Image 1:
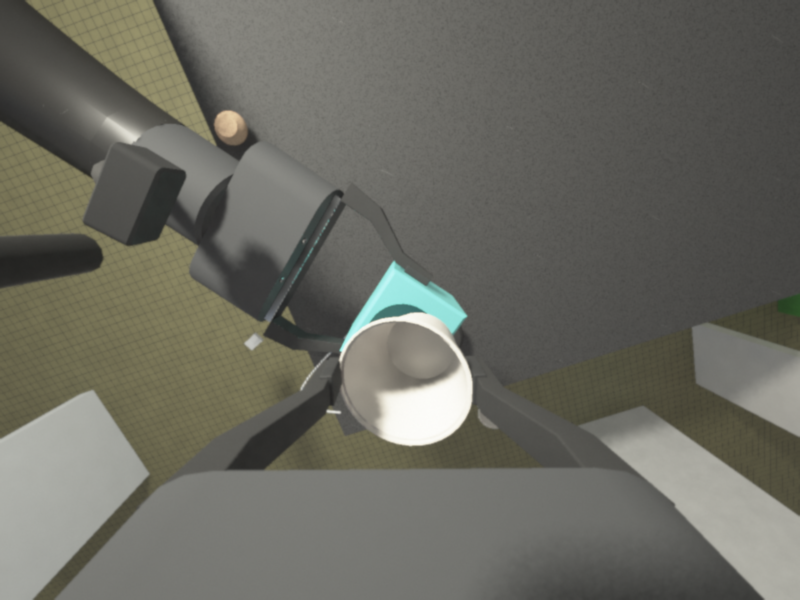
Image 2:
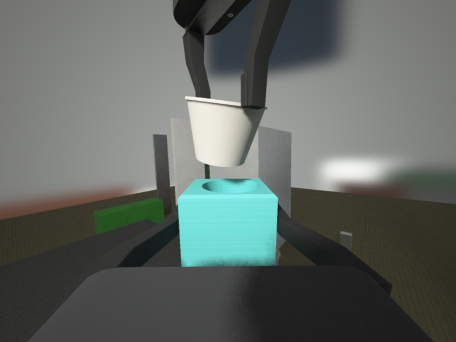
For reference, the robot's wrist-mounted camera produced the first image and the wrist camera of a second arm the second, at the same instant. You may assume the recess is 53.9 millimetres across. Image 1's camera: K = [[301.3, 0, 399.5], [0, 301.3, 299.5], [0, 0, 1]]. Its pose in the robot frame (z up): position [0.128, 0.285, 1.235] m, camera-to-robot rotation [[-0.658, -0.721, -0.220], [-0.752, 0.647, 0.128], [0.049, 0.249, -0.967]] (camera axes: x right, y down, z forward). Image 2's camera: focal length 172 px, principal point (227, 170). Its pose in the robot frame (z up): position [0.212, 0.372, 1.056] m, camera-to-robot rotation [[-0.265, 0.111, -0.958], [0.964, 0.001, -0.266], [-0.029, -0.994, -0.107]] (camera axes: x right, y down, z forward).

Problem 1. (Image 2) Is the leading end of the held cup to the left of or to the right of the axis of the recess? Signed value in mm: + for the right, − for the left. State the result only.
-9.5

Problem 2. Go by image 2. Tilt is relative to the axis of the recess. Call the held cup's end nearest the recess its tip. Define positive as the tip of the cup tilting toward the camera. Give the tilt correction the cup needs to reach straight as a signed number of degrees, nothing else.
12

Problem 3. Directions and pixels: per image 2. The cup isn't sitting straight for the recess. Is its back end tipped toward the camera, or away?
Toward

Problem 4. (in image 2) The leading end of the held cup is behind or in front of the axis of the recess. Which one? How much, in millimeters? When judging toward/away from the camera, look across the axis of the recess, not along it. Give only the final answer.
8.1 mm behind

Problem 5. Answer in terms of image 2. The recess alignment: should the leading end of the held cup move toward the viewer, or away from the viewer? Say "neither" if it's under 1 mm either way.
Toward

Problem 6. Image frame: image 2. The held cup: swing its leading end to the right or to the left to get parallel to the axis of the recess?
Right

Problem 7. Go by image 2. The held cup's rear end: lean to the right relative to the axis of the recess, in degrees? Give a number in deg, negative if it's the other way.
7

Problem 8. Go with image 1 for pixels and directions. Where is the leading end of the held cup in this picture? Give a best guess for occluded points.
(419, 346)

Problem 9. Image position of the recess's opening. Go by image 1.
(401, 338)

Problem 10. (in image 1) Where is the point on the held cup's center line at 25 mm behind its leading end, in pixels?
(412, 363)

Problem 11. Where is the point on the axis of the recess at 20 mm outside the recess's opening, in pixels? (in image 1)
(401, 349)

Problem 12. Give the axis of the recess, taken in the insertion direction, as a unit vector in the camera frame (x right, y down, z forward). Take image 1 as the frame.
[0.00, -0.24, 0.97]

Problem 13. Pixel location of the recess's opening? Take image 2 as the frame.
(230, 184)

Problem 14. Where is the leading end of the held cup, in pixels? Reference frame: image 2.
(220, 158)

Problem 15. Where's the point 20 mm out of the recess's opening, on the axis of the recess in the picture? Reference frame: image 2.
(230, 163)

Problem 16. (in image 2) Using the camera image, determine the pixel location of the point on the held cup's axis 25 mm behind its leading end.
(223, 132)

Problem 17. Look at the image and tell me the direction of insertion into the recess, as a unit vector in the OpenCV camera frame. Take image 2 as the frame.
[0.01, 0.99, 0.16]

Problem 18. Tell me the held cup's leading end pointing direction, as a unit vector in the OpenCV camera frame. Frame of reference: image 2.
[-0.12, 0.93, 0.35]

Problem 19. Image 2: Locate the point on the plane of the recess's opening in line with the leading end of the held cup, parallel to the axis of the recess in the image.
(220, 183)

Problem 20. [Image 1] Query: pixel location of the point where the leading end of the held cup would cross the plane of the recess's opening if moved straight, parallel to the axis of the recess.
(417, 334)

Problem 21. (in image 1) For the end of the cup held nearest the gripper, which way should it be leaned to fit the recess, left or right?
right

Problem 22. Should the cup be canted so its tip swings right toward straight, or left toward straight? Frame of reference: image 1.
Left
